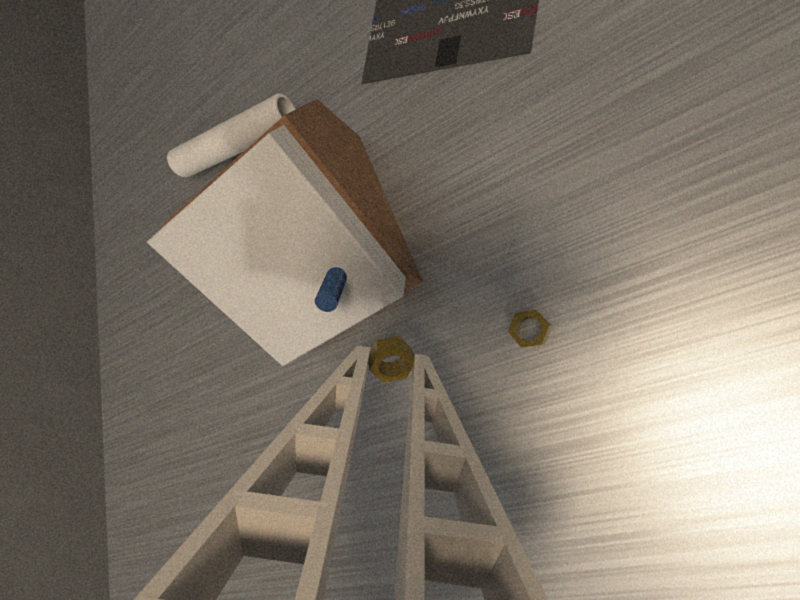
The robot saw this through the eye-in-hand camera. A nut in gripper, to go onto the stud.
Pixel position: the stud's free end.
(325, 302)
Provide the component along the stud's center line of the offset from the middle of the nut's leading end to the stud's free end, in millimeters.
10
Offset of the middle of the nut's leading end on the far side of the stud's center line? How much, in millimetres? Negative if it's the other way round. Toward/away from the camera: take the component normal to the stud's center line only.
5
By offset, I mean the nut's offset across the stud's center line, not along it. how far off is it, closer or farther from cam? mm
farther, 5 mm
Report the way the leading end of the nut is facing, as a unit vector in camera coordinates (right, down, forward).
[-0.15, -0.57, 0.81]
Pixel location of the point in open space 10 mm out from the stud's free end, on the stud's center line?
(318, 320)
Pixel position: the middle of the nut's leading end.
(390, 352)
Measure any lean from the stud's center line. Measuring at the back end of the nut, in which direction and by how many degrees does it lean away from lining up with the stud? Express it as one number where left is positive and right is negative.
-12.6°
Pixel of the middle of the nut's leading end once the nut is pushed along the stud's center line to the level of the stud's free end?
(392, 333)
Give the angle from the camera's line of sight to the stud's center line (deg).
35.6
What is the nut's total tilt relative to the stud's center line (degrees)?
12.6
